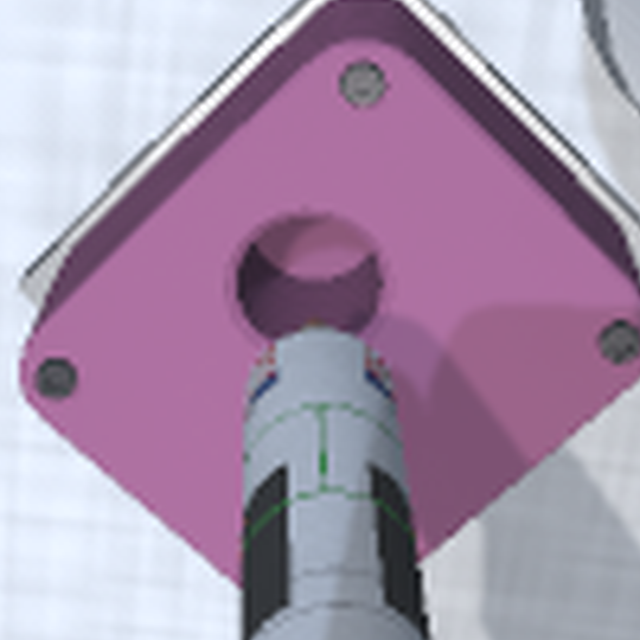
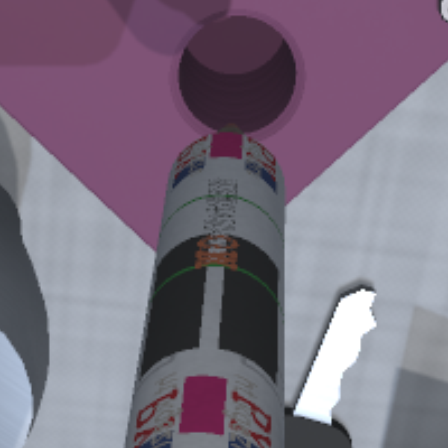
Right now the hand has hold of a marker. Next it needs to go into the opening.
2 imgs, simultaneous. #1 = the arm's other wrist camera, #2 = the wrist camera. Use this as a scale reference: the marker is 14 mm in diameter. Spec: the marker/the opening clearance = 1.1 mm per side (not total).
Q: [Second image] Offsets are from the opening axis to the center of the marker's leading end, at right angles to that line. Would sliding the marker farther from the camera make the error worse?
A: Yes

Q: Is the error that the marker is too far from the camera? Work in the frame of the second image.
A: Yes

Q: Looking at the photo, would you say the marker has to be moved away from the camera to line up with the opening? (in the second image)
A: No

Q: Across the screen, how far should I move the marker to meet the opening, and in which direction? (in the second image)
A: 1.2 mm to the right

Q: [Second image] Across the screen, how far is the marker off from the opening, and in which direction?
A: 1.2 mm to the left

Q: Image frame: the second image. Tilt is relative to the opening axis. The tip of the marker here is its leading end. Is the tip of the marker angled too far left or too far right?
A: Too far right
